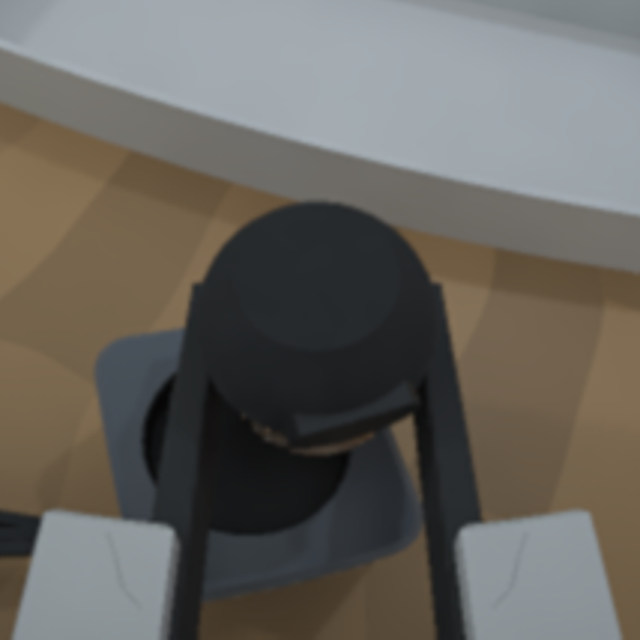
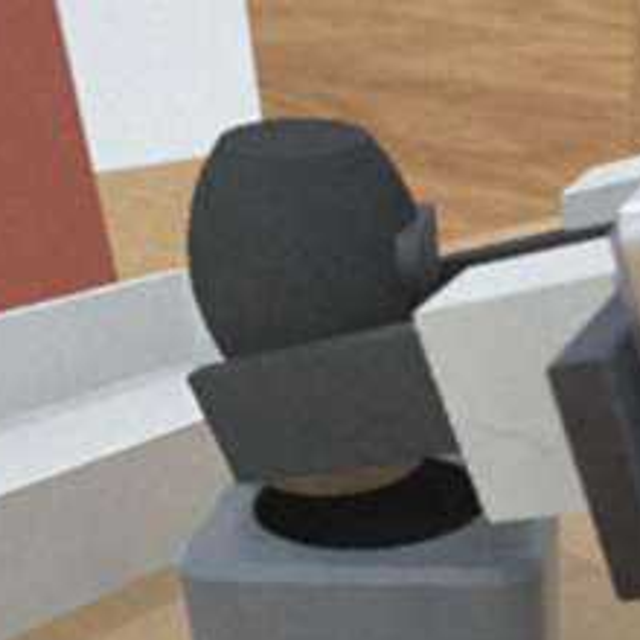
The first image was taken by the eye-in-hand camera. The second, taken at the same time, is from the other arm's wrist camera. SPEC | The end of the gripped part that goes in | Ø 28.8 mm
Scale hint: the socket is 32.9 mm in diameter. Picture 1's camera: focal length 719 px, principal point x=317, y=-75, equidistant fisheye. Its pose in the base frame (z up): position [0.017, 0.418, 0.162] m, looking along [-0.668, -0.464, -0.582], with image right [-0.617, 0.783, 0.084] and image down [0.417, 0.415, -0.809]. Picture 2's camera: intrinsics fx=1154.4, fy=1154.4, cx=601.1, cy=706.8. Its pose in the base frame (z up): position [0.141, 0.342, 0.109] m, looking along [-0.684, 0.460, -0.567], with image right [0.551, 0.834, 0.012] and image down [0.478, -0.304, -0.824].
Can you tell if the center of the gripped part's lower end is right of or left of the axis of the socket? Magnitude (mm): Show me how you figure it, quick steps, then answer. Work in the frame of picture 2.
Leading end at x=336, y=449, socket at x=372, y=497
Gap along the axis ≈ 1.4 mm
Pushed straight in, it lands at x=337, y=458
Its miss has a component of 30.2 px left
Scale that way ≈ 6.84 px/mm
Offset = 30.2 / 6.84 = 4.4 mm
So: left, 4.4 mm
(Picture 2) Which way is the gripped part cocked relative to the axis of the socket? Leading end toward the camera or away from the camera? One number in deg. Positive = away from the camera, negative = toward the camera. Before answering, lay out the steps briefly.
If it were straight, the gripped part would be seen about 68° from end-on
It's seen about 63° from end-on
Its upper end leans 68 - 63 = 5° toward the camera, so its leading end points away from the camera
So: 5
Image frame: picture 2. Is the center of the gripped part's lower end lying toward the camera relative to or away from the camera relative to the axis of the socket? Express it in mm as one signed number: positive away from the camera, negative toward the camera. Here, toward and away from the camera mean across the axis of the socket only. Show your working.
Picture 2: leading end at x=336, y=449, socket at x=372, y=497
Picture 1: leading end at x=316, y=376, socket at x=246, y=439
Let g be the gap along the axis, d the offset away from picture 2's camera, and s the offset to the right in picture 2
s ≈ -4.4 mm
In picture 2 it looks 7.6 mm out along the axis: 0.91 g + 0.4 d + 0.01 s = 7.6
In picture 1 it looks 11.6 mm across the axis (right is positive): 0.88 d + 0.48 s = 11.6
Solving: g = 1.6 mm, d = 15.6 mm
So: 15.6
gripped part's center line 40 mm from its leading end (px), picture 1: x=316, y=289
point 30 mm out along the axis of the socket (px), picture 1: x=247, y=389
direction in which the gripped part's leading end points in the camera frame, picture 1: [0.00, 0.79, 0.62]
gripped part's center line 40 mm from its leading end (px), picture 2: x=299, y=172
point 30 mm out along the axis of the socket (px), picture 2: x=349, y=282
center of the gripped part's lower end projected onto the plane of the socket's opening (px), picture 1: x=316, y=378
